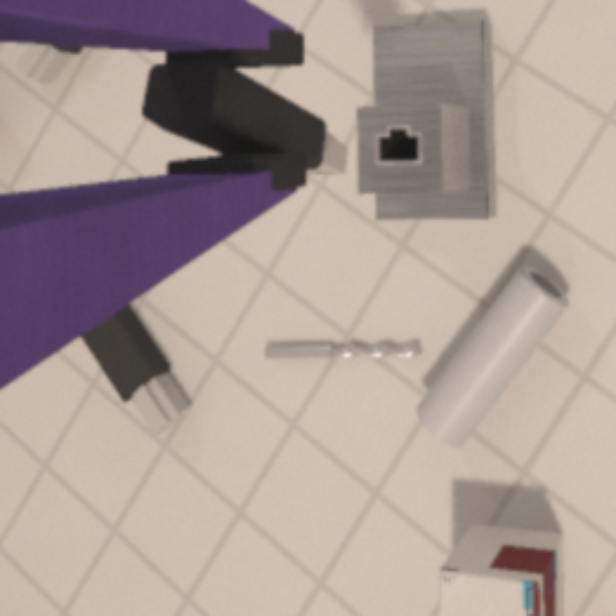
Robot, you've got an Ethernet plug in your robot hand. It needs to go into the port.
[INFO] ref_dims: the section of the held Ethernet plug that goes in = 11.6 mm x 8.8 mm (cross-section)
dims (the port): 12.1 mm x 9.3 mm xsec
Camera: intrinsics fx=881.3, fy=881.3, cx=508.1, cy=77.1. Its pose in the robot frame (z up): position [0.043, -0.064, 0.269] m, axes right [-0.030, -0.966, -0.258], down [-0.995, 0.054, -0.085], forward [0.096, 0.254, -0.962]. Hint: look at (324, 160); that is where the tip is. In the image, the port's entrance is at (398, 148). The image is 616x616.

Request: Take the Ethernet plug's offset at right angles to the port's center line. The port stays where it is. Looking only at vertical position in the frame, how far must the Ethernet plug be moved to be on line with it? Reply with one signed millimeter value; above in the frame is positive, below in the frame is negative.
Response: +3 mm

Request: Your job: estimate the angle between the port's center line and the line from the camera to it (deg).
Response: 22.0 degrees

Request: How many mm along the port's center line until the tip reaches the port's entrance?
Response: 45 mm

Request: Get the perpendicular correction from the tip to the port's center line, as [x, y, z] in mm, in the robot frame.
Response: [3.0, -0.1, 0.0]

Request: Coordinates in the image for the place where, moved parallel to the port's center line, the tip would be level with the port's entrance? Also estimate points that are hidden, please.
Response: (398, 159)

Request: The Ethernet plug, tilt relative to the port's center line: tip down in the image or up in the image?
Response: Down

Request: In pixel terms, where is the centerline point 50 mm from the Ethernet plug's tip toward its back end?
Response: (197, 98)

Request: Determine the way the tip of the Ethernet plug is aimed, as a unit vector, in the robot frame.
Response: [-0.23, -0.01, -0.97]
